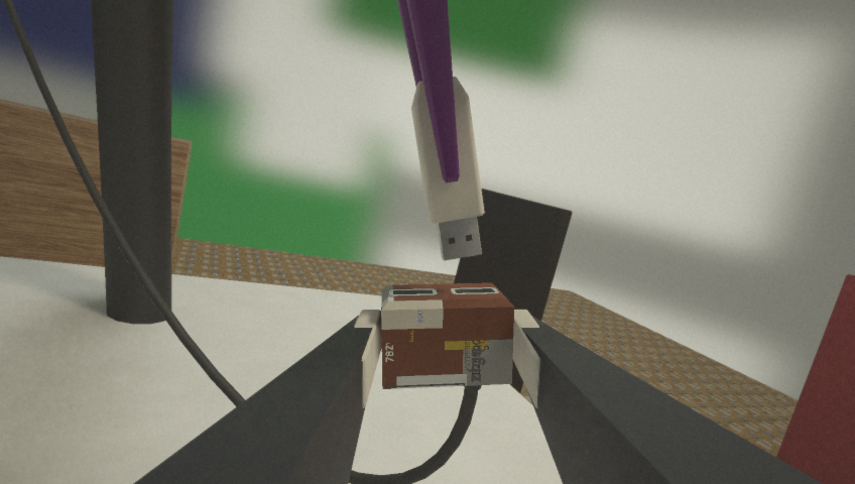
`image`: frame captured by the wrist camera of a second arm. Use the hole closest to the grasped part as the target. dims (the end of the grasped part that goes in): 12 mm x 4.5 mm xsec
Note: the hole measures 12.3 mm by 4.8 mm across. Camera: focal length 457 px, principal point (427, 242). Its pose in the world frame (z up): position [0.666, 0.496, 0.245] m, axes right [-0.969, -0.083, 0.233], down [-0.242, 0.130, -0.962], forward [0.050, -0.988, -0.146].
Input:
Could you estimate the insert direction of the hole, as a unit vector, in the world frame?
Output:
[-0.23, -0.03, -0.97]
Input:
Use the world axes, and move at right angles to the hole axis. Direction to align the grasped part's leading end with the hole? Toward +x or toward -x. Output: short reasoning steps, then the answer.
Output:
Move to the right ≈ 4.2 mm, along [-0.97, 0.01, 0.23]
Move away from the viewer ≈ 1.4 mm, along [0.00, -1.00, 0.03]
x: 4.2 × -0.97 + 1.4 × 0.0 = -4.1 mm
Final answer: -x
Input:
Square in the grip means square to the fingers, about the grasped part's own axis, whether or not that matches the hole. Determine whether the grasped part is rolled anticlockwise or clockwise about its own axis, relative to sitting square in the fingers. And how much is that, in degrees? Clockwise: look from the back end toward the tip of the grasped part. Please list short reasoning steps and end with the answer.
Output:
Across its tip, its midline runs from (442, 259) to (480, 253)
Square in the fingers, that would run from (442, 259) to (480, 253)
So it's rolled about 0°
Final answer: 0°
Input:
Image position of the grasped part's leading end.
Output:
(461, 256)
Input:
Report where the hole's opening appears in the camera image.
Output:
(474, 290)
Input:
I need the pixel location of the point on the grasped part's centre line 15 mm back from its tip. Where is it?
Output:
(454, 208)
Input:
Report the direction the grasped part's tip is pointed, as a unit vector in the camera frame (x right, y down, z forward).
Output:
[0.15, 0.98, 0.15]
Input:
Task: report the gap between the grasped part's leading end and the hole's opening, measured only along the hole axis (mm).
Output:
11.2
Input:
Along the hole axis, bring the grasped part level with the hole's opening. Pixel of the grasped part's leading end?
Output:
(461, 291)
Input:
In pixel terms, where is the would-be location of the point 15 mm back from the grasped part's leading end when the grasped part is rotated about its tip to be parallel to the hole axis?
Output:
(462, 207)
